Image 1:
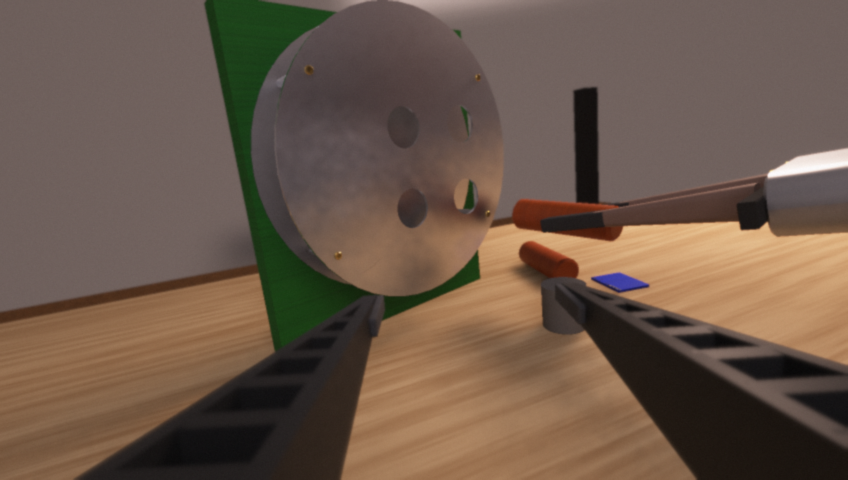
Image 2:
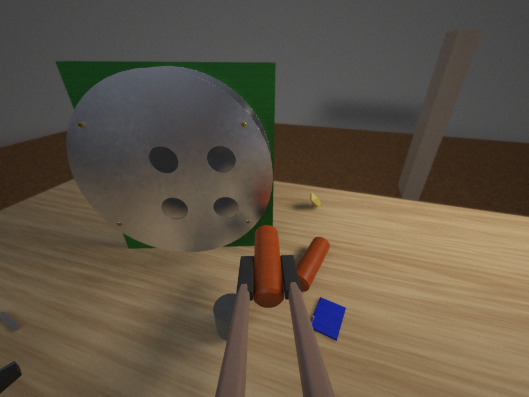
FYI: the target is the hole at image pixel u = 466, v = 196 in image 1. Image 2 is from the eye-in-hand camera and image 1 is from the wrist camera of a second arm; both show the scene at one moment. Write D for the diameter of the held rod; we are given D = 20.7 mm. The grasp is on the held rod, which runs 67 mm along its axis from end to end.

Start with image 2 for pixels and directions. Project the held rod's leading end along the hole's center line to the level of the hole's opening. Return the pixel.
[266, 222]
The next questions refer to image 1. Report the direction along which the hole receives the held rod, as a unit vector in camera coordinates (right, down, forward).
[-0.66, -0.09, 0.75]
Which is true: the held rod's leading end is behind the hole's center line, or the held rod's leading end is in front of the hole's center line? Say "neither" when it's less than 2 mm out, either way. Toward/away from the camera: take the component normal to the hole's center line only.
behind
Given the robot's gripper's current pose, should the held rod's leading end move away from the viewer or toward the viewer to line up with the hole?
toward
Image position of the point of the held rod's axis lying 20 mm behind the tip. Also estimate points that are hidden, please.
[544, 216]
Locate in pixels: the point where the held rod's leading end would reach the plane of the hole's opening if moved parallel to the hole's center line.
[502, 212]
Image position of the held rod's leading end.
[519, 213]
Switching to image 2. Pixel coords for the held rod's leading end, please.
[266, 232]
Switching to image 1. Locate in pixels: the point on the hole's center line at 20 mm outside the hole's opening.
[490, 196]
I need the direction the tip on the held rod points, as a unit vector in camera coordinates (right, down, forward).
[-0.66, -0.14, 0.74]
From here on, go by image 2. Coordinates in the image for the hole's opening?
[226, 208]
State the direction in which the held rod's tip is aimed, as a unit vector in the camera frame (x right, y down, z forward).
[-0.03, -0.55, 0.83]
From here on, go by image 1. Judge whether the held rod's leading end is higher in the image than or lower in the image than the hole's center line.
lower
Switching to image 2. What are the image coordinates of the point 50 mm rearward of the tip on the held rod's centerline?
[268, 278]
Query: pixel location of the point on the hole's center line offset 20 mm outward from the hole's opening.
[223, 221]
